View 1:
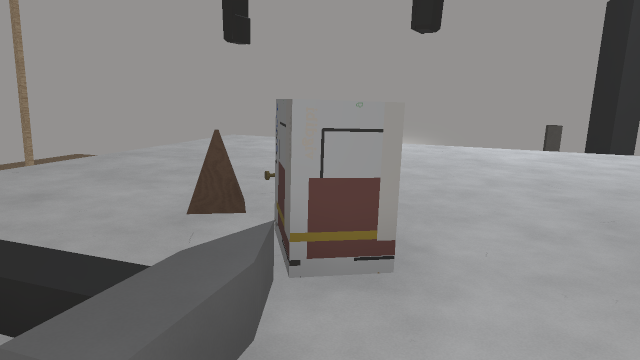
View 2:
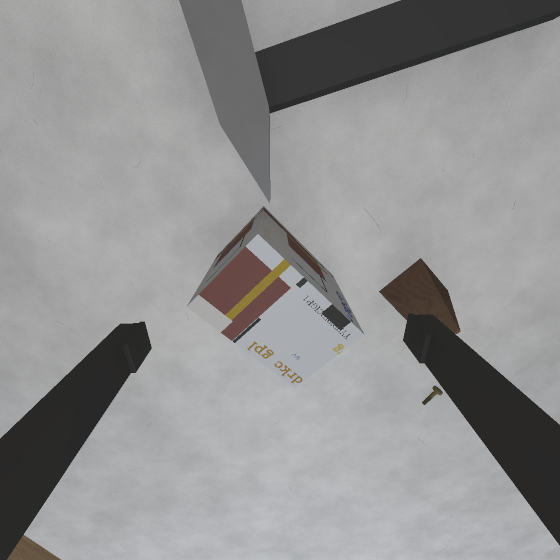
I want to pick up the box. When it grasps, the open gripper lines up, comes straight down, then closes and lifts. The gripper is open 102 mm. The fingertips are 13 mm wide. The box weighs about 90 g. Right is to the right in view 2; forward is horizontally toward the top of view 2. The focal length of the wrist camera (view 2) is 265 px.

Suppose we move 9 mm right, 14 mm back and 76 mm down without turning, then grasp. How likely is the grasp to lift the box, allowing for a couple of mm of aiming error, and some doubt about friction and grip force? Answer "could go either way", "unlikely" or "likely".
could go either way
